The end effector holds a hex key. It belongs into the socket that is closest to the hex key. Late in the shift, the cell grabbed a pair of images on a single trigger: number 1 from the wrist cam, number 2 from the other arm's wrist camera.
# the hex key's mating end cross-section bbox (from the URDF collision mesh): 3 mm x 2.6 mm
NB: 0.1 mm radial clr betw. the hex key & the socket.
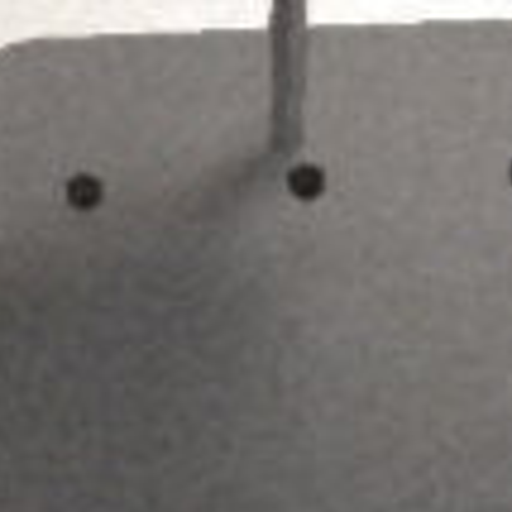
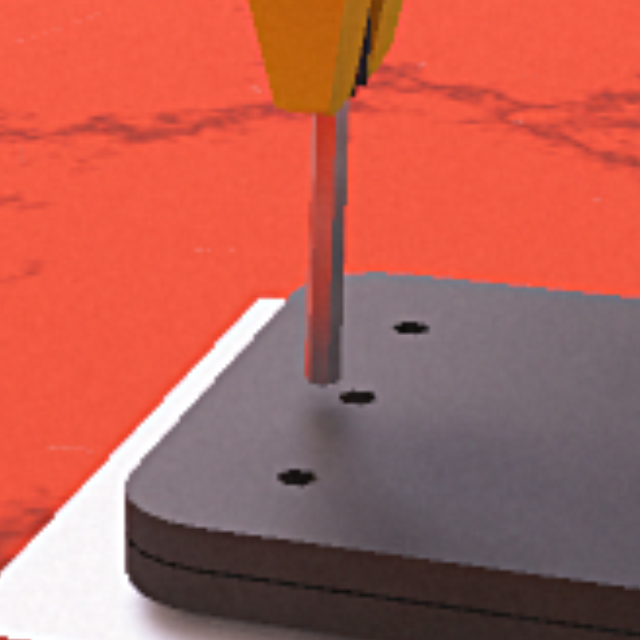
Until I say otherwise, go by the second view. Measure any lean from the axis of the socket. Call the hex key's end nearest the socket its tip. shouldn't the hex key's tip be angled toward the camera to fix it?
yes
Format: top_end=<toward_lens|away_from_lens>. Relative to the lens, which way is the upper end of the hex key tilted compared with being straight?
top_end=toward_lens
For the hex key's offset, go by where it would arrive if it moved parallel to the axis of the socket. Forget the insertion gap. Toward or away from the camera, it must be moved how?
Away from the camera
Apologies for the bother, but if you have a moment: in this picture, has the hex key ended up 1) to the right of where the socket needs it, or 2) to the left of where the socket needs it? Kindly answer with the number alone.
2
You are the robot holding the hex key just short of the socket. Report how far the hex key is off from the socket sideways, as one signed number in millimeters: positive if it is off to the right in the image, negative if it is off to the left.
-2.9 mm
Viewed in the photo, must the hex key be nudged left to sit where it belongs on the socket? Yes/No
No
